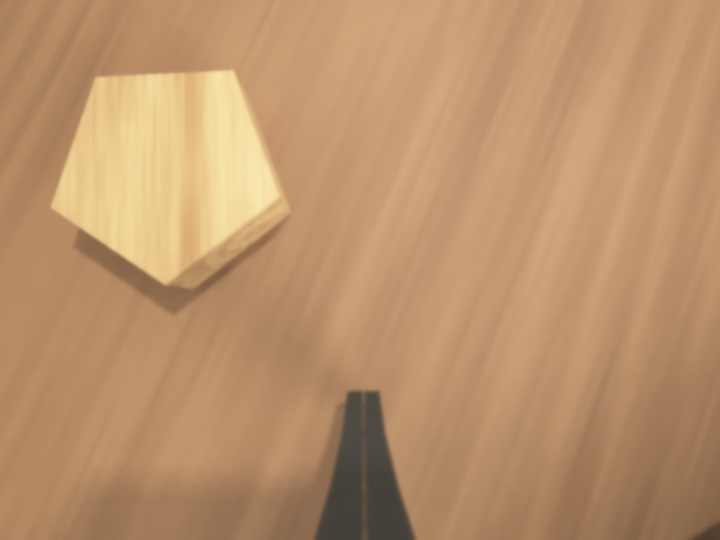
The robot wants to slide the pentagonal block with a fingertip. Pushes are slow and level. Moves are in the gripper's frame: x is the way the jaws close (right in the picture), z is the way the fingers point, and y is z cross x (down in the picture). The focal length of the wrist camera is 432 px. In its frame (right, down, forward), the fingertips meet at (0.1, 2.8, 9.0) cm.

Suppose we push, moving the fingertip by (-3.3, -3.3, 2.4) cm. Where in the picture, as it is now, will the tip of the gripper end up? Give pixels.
(209, 215)

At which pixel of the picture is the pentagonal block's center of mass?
(179, 176)

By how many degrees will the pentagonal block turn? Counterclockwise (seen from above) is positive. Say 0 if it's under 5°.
0
